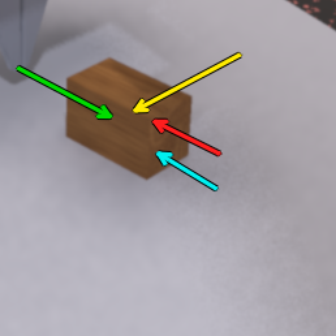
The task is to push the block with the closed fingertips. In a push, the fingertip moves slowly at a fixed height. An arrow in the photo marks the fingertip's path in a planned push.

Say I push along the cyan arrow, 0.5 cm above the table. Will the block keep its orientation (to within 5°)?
Yes.
